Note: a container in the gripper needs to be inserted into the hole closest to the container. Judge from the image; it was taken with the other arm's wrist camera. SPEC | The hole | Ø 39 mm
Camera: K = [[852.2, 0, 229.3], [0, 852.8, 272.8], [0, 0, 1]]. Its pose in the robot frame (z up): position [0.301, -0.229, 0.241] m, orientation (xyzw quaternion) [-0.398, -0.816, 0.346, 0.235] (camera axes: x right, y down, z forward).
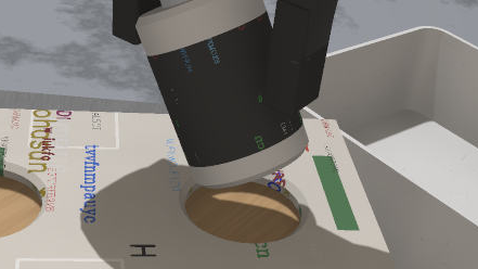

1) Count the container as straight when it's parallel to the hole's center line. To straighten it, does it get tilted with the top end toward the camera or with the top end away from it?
Top toward

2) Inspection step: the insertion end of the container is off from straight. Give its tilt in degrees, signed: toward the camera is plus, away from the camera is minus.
17°

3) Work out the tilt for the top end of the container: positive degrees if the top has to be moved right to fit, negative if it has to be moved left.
+27°

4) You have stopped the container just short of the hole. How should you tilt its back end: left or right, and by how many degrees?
Right, 27°

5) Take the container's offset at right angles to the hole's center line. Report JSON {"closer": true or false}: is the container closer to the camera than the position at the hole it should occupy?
{"closer": true}

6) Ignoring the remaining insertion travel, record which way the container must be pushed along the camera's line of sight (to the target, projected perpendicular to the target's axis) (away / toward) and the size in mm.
Away, 2.0 mm

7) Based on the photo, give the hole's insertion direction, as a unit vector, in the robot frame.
[0.00, 0.00, -1.00]

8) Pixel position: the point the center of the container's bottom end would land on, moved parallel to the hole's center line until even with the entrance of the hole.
(247, 206)

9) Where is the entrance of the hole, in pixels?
(244, 202)

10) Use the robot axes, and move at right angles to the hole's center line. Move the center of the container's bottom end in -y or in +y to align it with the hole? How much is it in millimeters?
2.0 mm -y

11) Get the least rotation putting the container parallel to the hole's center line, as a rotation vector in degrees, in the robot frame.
[-32, 0, 0]

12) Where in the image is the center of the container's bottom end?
(253, 165)

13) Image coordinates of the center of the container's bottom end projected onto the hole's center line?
(250, 161)

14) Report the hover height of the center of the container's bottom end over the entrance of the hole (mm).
15.9

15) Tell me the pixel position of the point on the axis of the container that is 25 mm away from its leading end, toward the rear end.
(226, 89)

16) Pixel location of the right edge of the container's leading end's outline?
(304, 148)

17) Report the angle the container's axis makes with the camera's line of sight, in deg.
75

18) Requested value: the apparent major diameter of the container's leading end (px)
108

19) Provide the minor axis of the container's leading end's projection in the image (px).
27

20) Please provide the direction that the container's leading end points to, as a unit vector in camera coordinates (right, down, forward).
[0.34, 0.87, 0.36]
